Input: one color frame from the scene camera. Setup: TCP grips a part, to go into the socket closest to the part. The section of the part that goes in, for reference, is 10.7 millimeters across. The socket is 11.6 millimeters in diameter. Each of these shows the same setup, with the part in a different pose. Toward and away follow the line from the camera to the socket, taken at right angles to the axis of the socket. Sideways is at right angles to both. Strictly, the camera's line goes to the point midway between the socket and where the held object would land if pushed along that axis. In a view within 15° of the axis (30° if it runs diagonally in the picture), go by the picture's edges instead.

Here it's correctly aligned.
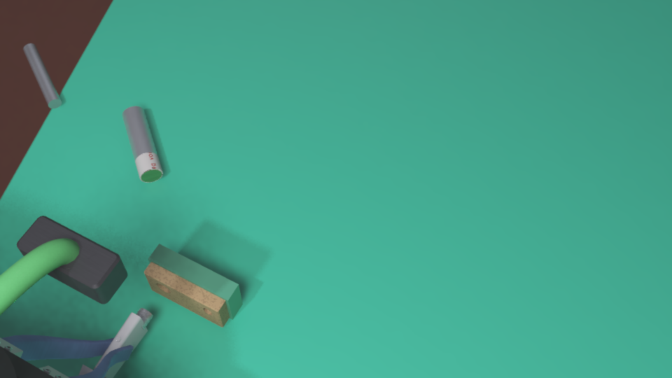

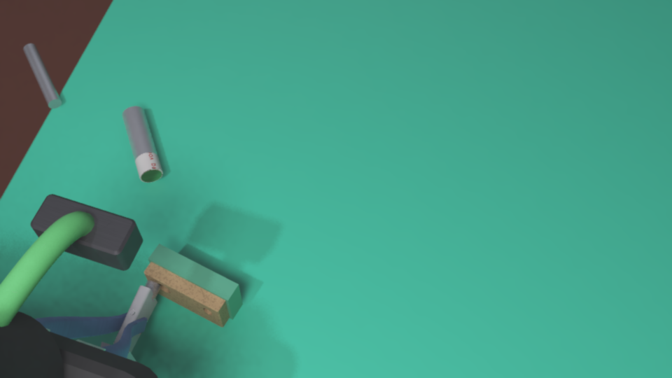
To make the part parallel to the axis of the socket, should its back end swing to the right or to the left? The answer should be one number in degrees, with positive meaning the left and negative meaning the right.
9.1

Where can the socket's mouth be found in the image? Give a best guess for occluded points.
[163, 288]

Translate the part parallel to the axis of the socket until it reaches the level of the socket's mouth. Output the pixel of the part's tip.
[154, 282]

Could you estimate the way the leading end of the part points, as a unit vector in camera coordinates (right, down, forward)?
[0.32, -0.82, 0.47]

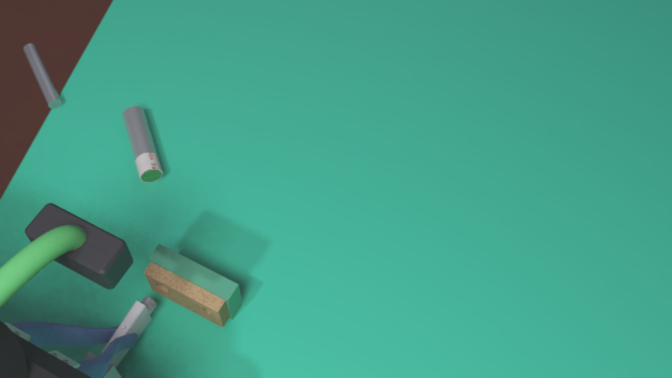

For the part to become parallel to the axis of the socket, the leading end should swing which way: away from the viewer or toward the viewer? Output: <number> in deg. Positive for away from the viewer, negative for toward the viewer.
0.0

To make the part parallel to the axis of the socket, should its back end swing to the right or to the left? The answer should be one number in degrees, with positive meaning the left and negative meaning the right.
0.0

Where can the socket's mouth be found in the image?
[163, 288]

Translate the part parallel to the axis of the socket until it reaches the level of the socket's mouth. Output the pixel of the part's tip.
[159, 288]

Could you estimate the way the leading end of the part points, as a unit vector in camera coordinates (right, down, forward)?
[0.47, -0.75, 0.46]

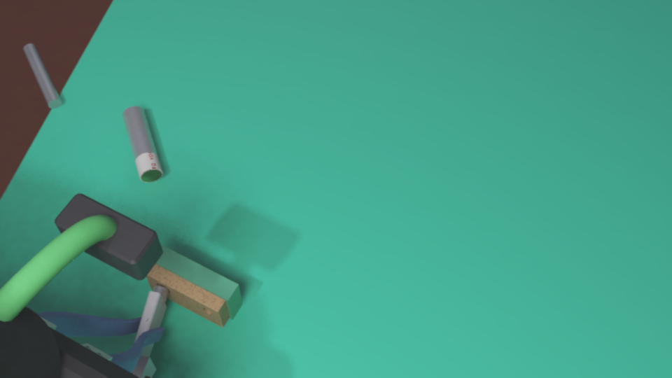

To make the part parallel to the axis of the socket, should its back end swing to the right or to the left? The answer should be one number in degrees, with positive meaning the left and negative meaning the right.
16.6

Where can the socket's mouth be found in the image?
[163, 288]

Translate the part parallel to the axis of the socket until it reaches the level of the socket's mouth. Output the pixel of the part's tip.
[162, 286]

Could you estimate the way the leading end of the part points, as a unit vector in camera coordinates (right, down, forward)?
[0.18, -0.84, 0.51]

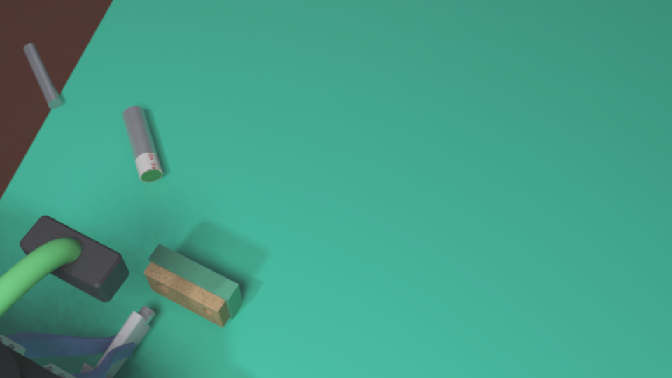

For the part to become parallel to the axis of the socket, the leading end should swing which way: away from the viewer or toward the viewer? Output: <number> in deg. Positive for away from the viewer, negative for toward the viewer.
5.3

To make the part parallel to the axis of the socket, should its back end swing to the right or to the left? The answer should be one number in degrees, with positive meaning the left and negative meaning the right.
-0.6

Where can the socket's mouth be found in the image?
[163, 288]

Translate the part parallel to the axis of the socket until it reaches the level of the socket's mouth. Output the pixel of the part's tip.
[163, 289]

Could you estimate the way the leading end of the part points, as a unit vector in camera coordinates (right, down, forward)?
[0.51, -0.77, 0.38]

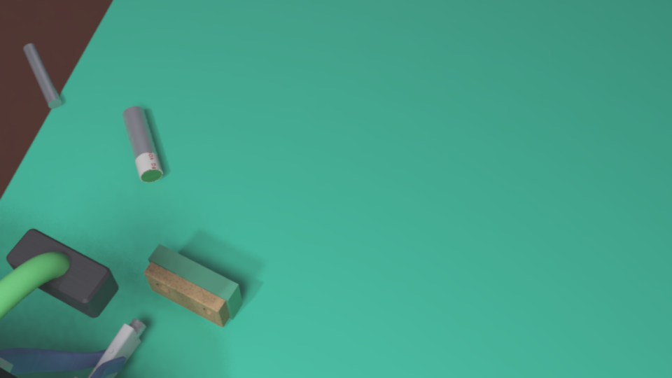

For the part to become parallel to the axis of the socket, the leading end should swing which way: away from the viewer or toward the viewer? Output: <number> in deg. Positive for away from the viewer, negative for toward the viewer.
0.0

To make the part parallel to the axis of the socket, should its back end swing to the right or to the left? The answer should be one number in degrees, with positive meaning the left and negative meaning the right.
0.0

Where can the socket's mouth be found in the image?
[163, 288]

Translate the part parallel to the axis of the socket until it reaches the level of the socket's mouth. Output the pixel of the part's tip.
[163, 288]

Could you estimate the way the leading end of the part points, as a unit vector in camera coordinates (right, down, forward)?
[0.47, -0.75, 0.46]

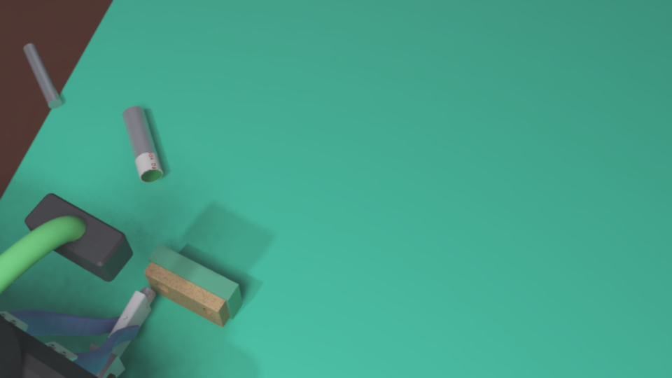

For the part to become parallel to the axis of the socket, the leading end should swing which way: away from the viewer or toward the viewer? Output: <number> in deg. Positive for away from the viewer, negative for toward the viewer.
-3.2

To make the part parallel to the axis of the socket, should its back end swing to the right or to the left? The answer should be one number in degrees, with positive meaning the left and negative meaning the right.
3.4

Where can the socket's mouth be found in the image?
[163, 288]

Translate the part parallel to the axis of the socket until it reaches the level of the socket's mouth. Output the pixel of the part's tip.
[154, 283]

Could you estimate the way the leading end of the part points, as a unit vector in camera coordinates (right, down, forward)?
[0.40, -0.77, 0.50]

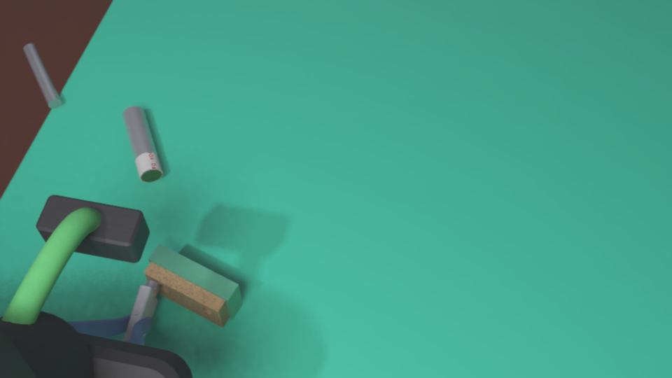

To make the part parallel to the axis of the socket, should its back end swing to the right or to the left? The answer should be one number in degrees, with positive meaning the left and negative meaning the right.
15.8

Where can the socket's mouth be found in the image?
[163, 288]

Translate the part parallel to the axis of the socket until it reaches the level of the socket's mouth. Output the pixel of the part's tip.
[154, 281]

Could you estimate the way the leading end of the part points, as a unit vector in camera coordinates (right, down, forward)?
[0.19, -0.84, 0.51]
